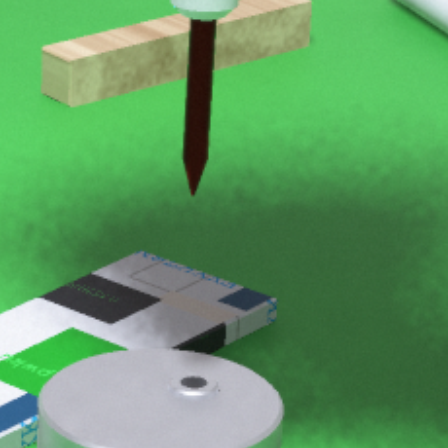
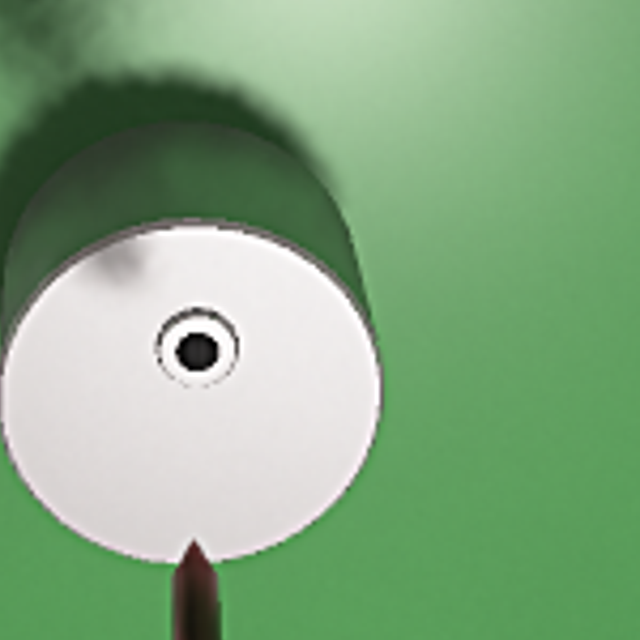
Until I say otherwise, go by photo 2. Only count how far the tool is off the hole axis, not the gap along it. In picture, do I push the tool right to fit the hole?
Yes
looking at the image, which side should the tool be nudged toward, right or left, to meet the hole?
right
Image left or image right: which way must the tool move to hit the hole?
Image right
